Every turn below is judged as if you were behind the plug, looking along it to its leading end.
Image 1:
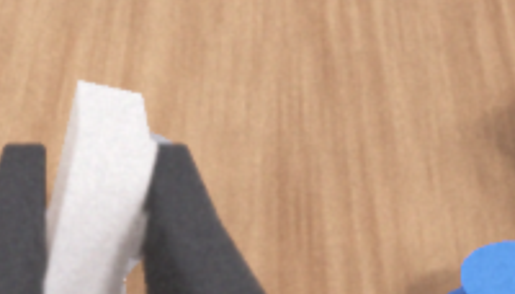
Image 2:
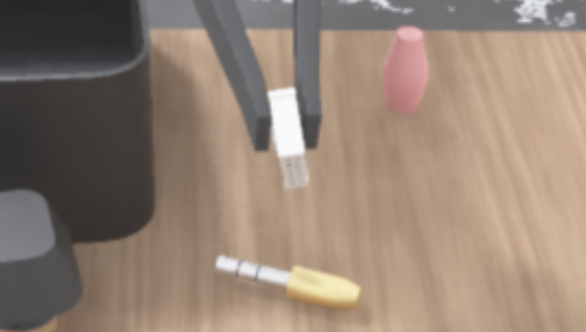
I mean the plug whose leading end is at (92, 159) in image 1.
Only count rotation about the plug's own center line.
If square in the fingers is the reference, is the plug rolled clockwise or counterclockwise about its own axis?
Clockwise
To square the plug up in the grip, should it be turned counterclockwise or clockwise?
Counterclockwise
